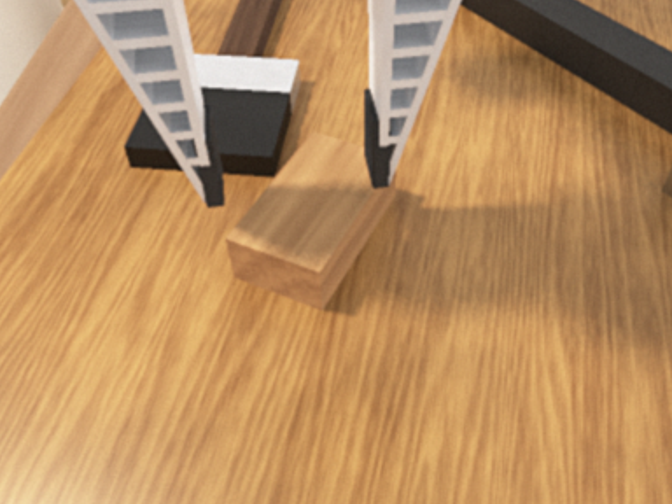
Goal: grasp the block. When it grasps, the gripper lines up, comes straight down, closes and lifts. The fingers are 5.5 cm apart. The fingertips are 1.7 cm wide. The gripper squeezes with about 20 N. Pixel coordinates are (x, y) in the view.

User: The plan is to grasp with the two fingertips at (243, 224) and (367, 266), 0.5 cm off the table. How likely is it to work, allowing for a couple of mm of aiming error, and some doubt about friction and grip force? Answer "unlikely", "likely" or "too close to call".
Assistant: likely
